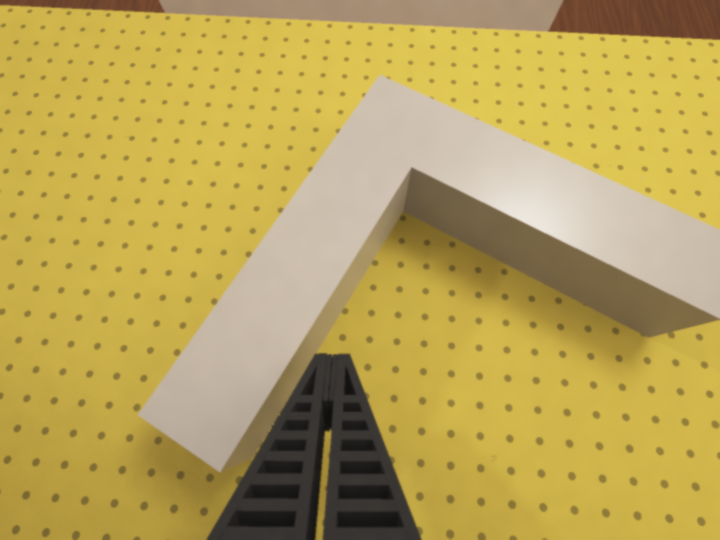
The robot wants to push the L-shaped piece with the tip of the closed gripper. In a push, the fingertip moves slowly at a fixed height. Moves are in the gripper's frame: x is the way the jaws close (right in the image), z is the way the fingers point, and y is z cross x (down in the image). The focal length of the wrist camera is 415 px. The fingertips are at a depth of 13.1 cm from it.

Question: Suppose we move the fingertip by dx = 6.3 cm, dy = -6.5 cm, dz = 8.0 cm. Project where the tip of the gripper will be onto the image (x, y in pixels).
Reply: (500, 100)

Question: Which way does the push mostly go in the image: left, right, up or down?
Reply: up

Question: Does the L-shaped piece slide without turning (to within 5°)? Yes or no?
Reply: Yes

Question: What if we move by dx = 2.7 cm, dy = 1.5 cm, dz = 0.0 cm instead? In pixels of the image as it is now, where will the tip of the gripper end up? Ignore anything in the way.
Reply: (415, 401)

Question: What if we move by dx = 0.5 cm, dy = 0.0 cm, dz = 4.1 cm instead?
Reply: (352, 292)

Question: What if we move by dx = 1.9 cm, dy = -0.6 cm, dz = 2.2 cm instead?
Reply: (389, 310)

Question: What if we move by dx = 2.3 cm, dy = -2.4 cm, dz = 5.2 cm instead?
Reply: (398, 227)

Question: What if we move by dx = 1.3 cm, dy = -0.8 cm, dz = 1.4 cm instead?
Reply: (374, 321)
